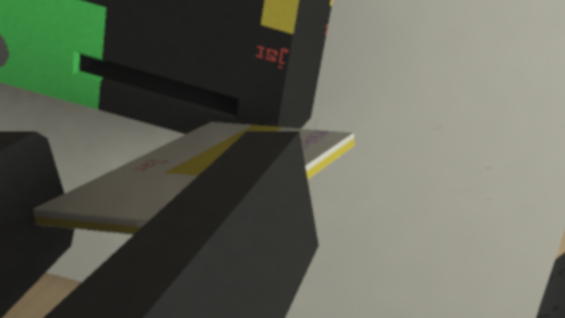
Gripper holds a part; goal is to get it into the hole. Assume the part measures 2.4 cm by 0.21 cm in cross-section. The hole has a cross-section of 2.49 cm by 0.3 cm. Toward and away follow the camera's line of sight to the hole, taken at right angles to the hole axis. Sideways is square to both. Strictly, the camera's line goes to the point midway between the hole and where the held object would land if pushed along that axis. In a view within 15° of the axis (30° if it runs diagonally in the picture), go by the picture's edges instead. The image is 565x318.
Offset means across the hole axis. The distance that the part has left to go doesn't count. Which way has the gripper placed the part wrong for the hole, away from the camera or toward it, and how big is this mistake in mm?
Toward the camera, 12.8 mm.

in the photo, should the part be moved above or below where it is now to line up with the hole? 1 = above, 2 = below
1

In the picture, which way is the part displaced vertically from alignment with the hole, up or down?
Down

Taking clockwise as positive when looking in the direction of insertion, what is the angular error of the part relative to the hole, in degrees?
-16.9°

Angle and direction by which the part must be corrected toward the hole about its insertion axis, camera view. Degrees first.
16.9° clockwise

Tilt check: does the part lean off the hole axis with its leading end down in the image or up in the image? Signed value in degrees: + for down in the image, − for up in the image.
9.3

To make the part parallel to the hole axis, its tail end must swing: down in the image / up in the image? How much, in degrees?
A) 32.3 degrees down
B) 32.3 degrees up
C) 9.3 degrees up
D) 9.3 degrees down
D

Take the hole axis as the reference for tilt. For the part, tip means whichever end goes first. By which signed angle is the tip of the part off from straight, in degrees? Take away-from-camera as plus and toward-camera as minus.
-2.4°

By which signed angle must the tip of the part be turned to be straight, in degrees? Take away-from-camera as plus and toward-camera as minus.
+2.4°

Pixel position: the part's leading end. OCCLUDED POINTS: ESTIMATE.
(282, 133)

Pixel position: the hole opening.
(156, 86)

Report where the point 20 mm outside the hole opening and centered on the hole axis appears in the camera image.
(67, 144)

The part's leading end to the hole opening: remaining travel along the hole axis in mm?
3.4 mm
